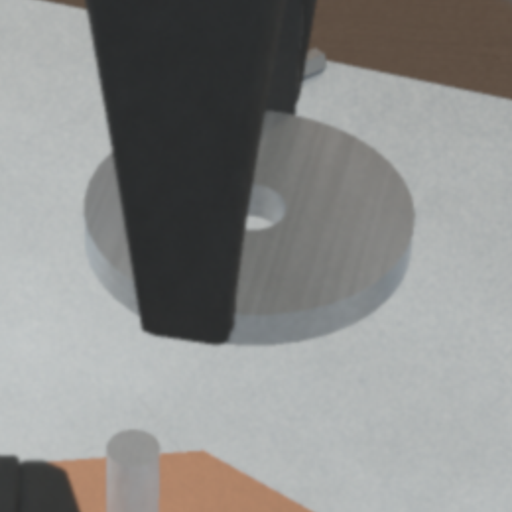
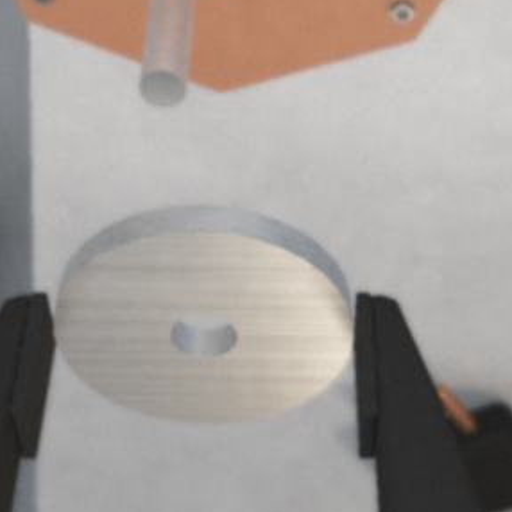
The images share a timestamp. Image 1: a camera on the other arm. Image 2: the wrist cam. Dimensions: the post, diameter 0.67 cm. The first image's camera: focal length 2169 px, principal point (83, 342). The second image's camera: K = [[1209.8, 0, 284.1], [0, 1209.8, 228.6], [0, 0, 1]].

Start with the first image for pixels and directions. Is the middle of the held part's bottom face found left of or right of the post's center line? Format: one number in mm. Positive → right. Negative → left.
13
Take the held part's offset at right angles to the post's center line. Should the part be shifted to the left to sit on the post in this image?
Yes
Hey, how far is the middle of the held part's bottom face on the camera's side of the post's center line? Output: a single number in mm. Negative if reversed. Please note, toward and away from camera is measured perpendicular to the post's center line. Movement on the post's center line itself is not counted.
-5
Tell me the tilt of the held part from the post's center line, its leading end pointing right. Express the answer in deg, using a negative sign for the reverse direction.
0
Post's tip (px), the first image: (133, 448)
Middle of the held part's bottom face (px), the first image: (247, 238)
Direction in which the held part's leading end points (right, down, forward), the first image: [0.01, 0.75, 0.67]
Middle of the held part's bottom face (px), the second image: (205, 308)
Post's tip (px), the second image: (162, 89)
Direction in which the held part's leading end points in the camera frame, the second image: [0.00, -0.71, 0.70]
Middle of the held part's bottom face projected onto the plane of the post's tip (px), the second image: (215, 152)
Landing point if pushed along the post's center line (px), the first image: (236, 425)
